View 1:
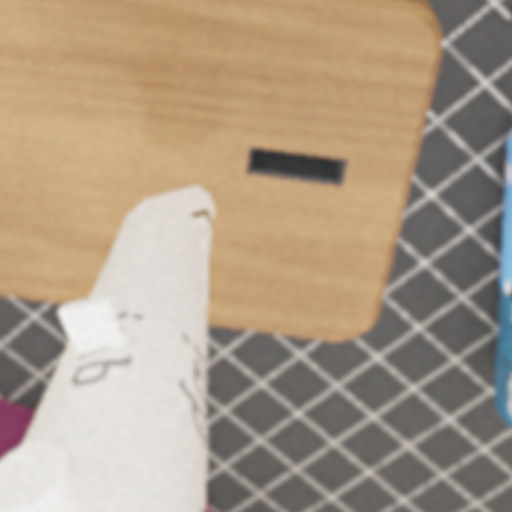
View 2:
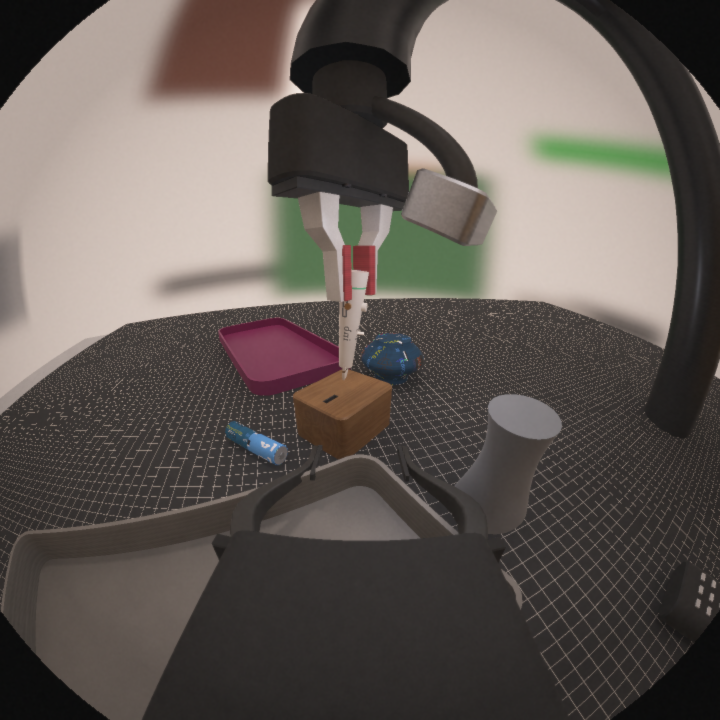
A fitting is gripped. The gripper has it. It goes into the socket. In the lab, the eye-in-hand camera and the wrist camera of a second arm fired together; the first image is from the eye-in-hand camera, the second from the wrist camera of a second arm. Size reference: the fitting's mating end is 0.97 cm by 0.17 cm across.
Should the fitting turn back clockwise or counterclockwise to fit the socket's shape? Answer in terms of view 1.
clockwise

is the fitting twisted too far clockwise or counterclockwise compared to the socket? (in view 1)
counterclockwise

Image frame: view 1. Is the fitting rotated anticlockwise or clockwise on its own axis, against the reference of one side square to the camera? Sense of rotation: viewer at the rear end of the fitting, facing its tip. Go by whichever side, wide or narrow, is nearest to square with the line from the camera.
Anticlockwise

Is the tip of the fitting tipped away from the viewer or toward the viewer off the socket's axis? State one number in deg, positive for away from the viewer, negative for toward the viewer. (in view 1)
5

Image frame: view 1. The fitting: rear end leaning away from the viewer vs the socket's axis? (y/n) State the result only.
No

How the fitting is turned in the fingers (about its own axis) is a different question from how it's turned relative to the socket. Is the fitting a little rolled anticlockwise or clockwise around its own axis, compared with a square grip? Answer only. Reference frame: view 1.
Anticlockwise

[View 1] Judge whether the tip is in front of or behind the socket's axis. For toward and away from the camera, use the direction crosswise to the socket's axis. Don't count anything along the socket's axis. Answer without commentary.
In front

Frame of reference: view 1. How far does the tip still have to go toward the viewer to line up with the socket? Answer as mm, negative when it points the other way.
-1.9

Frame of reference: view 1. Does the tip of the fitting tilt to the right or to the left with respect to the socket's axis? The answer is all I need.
Right

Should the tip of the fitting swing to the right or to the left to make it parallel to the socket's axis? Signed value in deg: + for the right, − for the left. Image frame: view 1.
-3
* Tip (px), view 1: (173, 196)
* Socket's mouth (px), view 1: (296, 166)
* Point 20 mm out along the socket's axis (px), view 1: (306, 273)
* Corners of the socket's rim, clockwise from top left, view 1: (253, 149), (343, 162), (339, 183), (249, 171)
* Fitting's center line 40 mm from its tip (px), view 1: (112, 472)
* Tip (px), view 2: (344, 378)
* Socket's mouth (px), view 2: (330, 398)
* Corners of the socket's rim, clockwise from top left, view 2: (323, 401), (334, 394), (337, 396), (326, 402)
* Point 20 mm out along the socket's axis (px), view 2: (329, 371)
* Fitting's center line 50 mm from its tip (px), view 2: (351, 305)
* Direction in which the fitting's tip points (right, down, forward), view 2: [-0.10, 0.92, 0.39]
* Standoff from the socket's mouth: 9.7 mm
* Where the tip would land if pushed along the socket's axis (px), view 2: (344, 390)
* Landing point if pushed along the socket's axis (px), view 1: (178, 150)
